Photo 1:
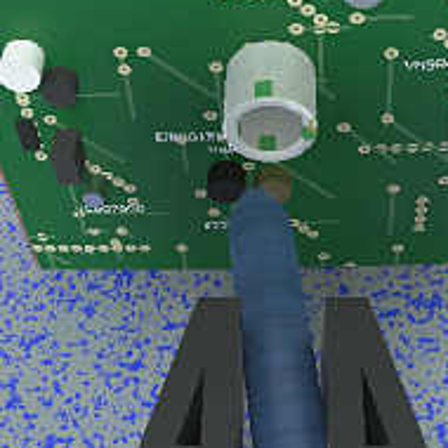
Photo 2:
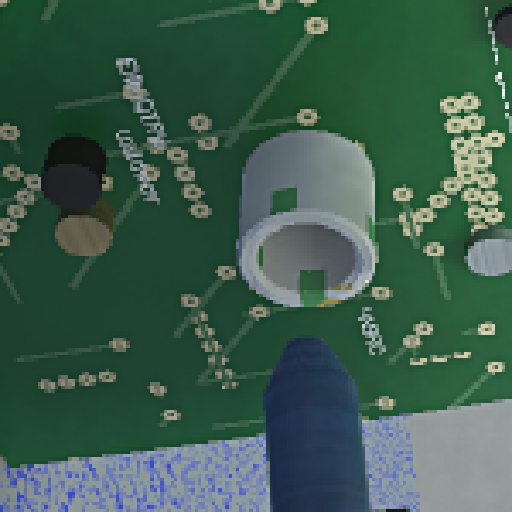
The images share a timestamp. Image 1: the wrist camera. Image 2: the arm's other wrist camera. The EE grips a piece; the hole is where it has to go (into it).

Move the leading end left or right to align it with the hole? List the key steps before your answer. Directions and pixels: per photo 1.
Leading end at (255, 197), hole at (269, 132)
Gap along the axis ≈ 11.6 mm
Pushed straight in, it lands at (256, 129)
Its miss has a component of 13.1 px left
Scale that way ≈ 7.5 px/mm
Offset = 13.1 / 7.5 = 1.7 mm
Answer: Right
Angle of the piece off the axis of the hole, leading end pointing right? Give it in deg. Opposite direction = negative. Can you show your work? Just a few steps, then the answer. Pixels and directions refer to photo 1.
Leading end at (255, 197)
30 mm back along its center line: (285, 404)
If it were straight, that would be at (250, 414)
The difference has a component of 34.5 px right
At about 9.52 px/mm, that's 34.5 / 9.52 = 3.6 mm
Its tail end leans asin(3.6 / 30) = 7° that way, so its leading end points left
Answer: -7
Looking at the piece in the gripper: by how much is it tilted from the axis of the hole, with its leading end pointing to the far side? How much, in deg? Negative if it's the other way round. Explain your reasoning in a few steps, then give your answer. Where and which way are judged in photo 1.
If it were straight, the piece would be seen about 51° from end-on
It's seen about 47° from end-on
Its tail end leans 51 - 47 = 4° to the near side, so its leading end points to the far side
Answer: 4
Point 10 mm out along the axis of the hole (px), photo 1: (269, 190)
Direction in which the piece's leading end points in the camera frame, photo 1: [-0.12, -0.65, 0.75]
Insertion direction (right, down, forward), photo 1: [0.00, -0.70, 0.71]
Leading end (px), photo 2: (306, 347)
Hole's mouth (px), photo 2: (306, 263)
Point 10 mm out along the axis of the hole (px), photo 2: (304, 347)
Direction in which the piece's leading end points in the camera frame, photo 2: [-0.09, -0.77, 0.63]
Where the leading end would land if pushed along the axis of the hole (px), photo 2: (308, 249)
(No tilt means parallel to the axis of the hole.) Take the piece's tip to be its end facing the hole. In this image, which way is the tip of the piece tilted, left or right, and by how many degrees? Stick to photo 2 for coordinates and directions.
Left, 5 degrees
